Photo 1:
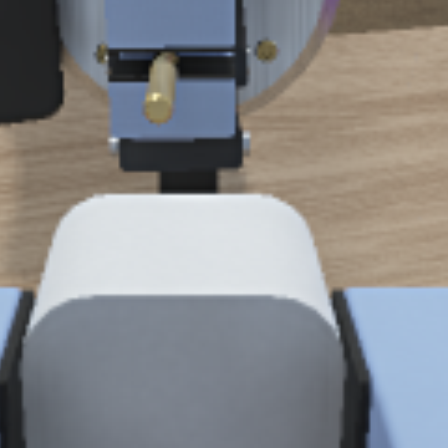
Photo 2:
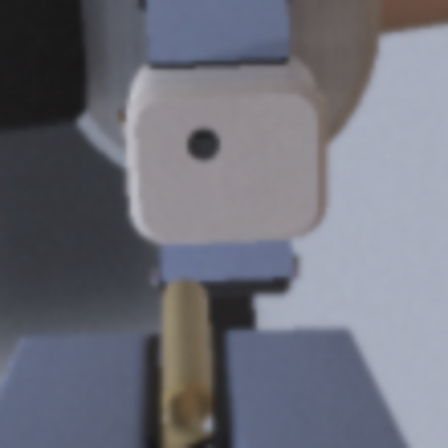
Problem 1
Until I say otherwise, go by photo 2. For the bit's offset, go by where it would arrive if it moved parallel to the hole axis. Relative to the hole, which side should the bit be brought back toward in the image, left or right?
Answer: Right
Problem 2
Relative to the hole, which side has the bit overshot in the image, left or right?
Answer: Left
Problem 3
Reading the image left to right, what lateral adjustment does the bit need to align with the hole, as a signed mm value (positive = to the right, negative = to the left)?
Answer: +2 mm
